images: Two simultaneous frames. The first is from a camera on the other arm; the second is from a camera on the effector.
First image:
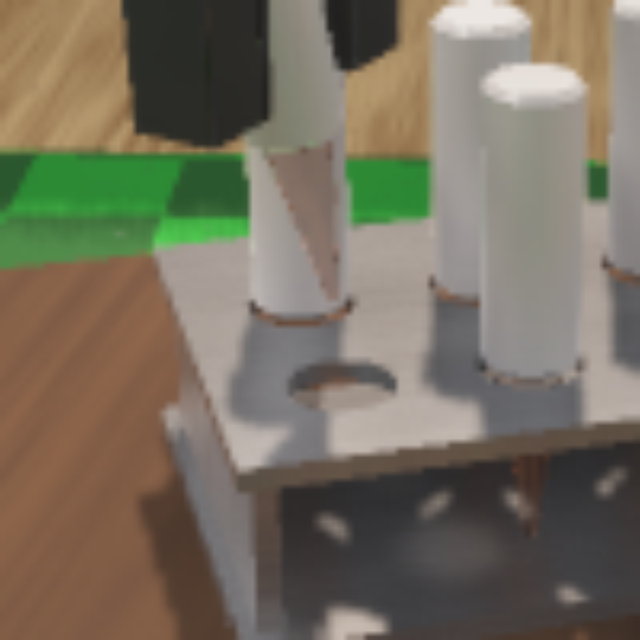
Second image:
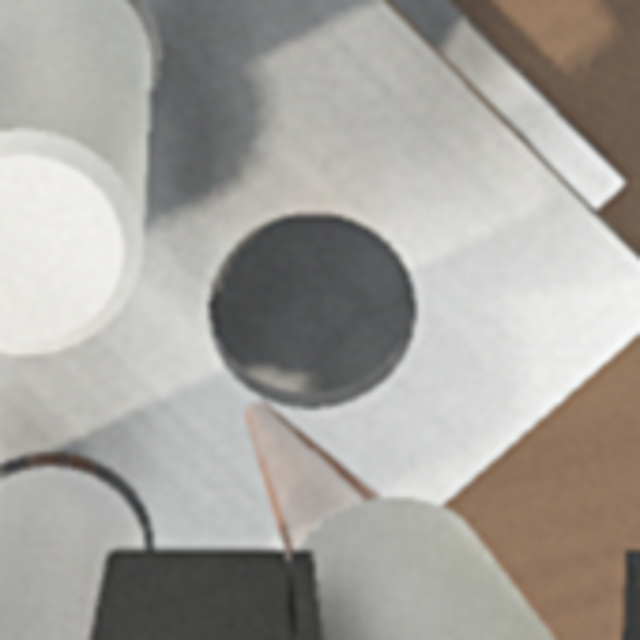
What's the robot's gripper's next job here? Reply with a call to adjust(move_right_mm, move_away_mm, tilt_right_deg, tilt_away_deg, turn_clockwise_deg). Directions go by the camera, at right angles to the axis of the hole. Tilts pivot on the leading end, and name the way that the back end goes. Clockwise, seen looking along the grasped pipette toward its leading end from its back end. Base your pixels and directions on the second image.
adjust(3.8, -2.7, -14, -3, 0)
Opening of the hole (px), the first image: [341, 385]
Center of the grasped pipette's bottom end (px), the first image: [333, 296]
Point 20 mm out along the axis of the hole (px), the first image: [337, 226]
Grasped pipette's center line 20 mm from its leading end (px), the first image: [300, 154]
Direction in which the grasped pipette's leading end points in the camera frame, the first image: [0.10, 0.79, 0.60]
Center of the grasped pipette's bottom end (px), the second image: [258, 413]
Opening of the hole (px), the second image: [312, 311]
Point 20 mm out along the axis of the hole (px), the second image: [326, 435]
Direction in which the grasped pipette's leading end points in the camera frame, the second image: [-0.25, -0.30, 0.92]
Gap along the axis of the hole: 9.1 mm
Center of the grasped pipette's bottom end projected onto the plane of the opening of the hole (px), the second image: [254, 358]
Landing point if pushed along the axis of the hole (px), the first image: [335, 367]
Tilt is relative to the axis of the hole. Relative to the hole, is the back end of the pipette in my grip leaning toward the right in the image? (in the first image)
No
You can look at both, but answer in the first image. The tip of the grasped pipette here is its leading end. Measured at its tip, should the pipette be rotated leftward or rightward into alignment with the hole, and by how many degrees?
Leftward, 9°
